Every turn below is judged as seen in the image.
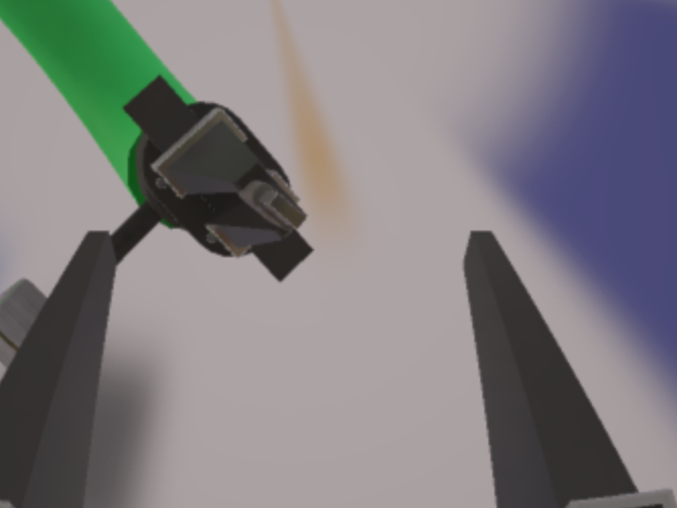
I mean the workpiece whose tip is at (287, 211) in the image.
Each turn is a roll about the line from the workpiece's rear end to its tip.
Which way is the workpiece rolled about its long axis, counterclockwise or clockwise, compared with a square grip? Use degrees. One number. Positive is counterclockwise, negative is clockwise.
+8
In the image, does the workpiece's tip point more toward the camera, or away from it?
Toward
